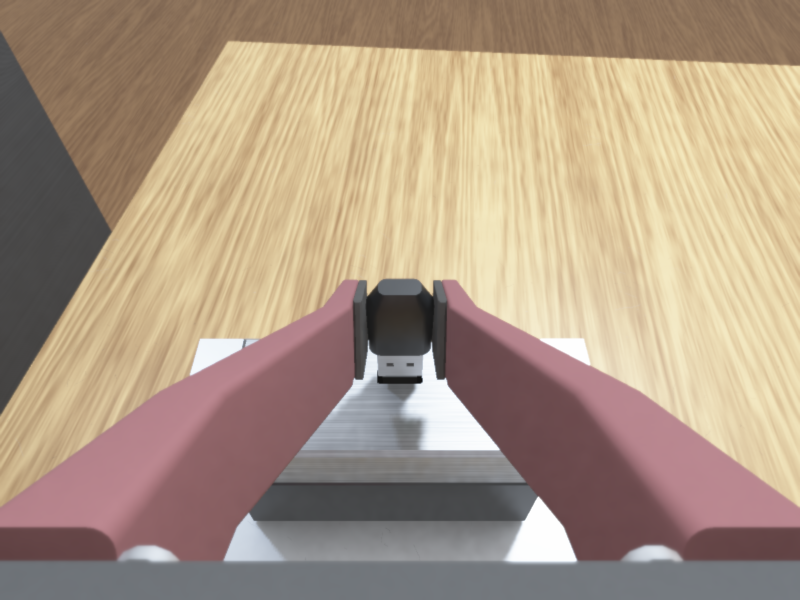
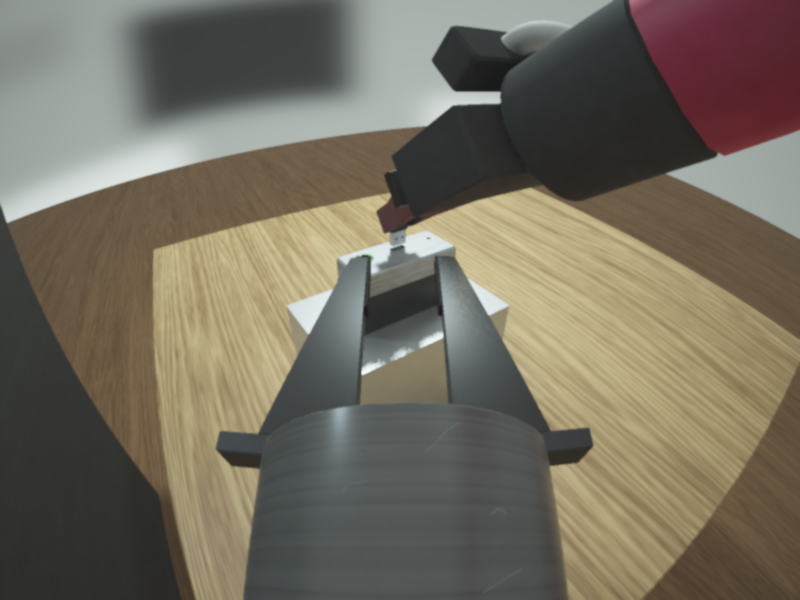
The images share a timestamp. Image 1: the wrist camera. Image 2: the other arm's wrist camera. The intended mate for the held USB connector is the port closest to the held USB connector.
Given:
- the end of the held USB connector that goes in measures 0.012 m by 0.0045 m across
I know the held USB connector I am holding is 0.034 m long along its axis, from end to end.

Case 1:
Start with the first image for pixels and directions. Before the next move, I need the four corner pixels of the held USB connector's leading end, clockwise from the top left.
(378, 362), (422, 362), (422, 376), (377, 376)
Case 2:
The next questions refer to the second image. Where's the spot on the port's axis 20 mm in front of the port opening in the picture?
(397, 223)
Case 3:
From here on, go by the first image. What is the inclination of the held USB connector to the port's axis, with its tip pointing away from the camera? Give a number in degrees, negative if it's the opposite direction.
0
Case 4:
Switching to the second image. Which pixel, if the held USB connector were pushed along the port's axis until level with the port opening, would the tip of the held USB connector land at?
(397, 247)
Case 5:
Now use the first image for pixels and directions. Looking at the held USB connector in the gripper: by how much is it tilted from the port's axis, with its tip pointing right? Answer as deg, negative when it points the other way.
0
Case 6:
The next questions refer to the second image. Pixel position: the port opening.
(397, 247)
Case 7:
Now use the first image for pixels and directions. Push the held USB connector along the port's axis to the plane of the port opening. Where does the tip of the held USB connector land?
(400, 375)
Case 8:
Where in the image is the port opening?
(399, 375)
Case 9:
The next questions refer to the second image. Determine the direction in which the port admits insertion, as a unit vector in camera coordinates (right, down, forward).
[0.00, 0.83, 0.56]
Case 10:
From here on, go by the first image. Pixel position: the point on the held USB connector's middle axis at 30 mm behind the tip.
(399, 299)
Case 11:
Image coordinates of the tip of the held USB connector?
(400, 369)
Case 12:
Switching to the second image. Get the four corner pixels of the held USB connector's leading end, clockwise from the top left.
(389, 244), (402, 240), (405, 242), (392, 246)
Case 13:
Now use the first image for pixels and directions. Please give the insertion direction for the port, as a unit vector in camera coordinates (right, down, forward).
[0.00, 0.63, 0.77]
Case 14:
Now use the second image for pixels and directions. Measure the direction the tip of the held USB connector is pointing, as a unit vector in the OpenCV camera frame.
[0.00, 0.82, 0.57]
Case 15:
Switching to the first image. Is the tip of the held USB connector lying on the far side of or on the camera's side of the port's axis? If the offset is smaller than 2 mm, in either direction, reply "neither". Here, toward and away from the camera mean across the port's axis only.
neither
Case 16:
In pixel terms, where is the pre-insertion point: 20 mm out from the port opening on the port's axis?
(399, 333)
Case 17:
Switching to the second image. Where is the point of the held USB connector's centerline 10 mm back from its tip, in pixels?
(397, 231)
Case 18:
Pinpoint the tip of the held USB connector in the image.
(397, 243)
